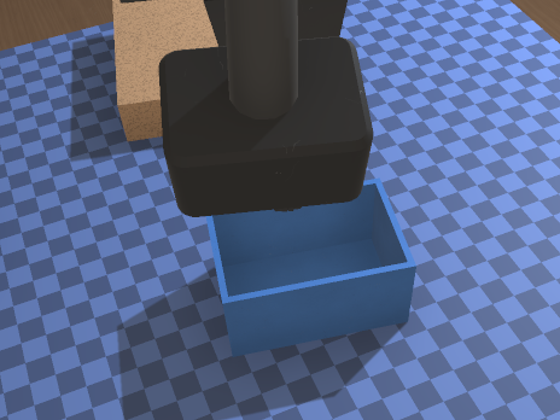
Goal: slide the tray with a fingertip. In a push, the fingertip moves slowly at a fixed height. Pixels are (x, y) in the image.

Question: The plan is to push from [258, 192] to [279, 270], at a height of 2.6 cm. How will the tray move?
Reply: It slides, and turns counterclockwise by about 15° (seen from above).

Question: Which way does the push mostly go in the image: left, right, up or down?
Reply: down
